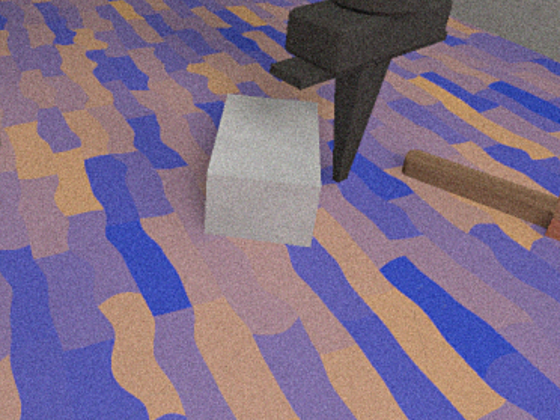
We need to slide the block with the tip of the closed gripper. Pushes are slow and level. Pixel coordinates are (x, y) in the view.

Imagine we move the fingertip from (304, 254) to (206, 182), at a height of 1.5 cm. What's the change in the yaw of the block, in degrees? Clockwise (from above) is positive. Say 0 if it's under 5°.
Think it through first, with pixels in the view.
In the view, it goes mostly left.
The center of mass is at (265, 163). Projected to the push's height, it's at (264, 171).
The push's line passes below the center of mass.
Pushing left, below the center of mass, turns it clockwise.
Answer: 32
